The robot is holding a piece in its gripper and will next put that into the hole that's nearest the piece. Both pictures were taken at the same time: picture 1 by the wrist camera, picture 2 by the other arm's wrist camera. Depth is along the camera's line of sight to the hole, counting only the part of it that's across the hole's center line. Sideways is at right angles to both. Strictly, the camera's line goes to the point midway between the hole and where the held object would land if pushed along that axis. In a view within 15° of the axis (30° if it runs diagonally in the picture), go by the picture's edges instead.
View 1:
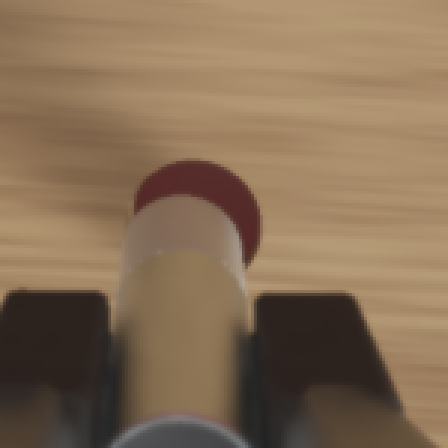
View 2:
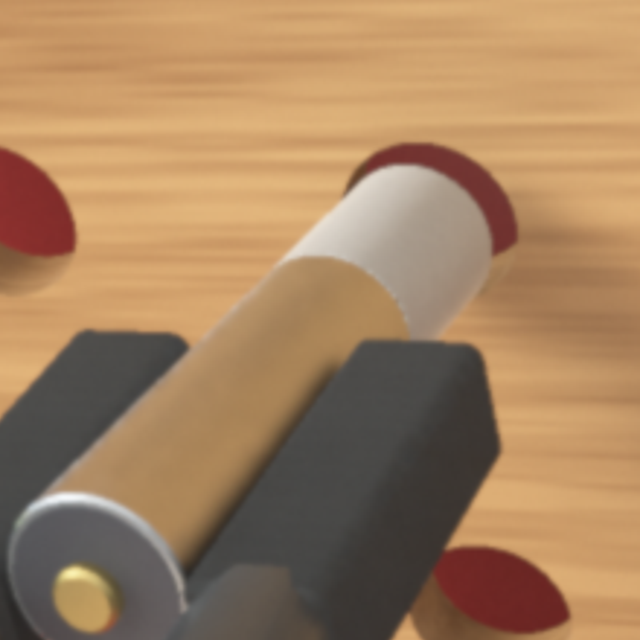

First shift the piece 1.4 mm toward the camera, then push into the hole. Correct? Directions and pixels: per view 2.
Not yet. That move goes the wrong way. Tilt the piece's rear end 6.9 degrees right, pivoting on its tip. Move the piece 1.4 mm away from the camera. Then guide it straight in.
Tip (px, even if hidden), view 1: (181, 251)
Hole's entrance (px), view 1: (194, 226)
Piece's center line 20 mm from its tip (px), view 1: (180, 338)
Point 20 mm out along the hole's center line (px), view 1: (173, 286)
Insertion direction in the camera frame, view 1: [0.07, -0.18, 0.98]
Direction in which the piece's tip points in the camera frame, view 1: [-0.01, -0.26, 0.96]
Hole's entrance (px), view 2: (428, 224)
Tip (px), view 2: (419, 237)
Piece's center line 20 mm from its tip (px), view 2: (293, 374)
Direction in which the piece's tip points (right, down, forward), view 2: [0.35, -0.37, 0.86]
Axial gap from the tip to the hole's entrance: 4.2 mm
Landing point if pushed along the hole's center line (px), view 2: (436, 207)
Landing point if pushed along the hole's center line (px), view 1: (185, 239)
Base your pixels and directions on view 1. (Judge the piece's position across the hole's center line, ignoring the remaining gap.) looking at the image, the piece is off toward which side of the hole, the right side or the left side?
the left side
